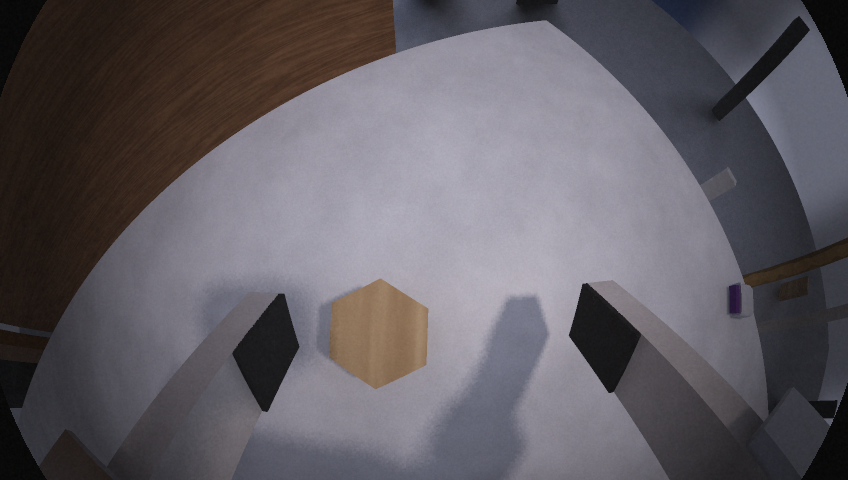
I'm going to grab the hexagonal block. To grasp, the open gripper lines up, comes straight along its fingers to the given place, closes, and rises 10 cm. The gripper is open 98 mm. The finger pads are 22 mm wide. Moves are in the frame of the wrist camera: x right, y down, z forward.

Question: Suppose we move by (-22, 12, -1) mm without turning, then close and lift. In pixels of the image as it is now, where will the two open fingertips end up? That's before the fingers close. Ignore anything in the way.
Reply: (244, 347) and (516, 350)

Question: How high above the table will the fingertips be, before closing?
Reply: 29 mm

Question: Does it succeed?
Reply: No
